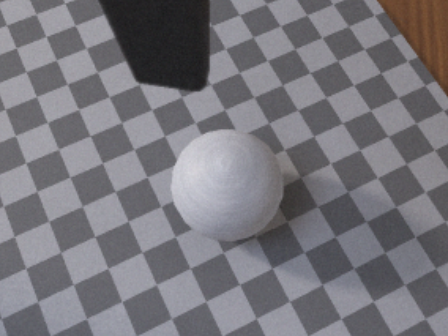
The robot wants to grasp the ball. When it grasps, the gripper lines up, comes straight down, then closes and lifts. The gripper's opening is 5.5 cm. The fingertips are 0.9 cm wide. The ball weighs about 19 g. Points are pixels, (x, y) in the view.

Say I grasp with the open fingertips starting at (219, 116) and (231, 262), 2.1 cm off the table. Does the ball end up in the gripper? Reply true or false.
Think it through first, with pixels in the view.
Way in: clear.
The fingers overlap it by 1.8 cm from their tips.
Width at the pads: 3.8 cm
Once gripped, the pads press on it about 10° from head-on.
Weight: about 19 g
Center of mass: (227, 185), 0.1 cm horizontally from the middle of where it's gripped
The pads can hold that.
Answer: true
